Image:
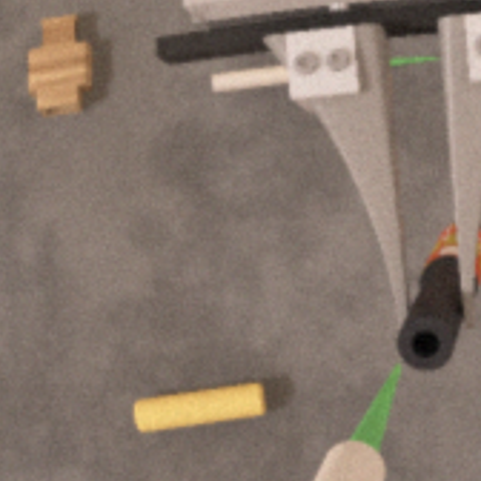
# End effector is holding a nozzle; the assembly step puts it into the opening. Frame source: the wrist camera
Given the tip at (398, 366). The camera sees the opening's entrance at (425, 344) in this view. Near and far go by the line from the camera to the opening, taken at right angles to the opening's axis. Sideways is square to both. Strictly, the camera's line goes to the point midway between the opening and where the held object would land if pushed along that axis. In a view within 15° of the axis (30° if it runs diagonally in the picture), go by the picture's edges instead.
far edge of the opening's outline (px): (420, 356)
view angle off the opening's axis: 18°
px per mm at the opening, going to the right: 4.2
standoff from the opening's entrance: 27.5 mm
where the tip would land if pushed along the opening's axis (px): (414, 331)
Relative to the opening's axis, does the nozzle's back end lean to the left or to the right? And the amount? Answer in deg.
0°
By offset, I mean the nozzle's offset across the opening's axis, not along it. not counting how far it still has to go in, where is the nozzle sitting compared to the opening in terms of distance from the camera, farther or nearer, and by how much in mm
nearer, 1.9 mm
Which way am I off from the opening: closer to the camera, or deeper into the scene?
Closer to the camera.
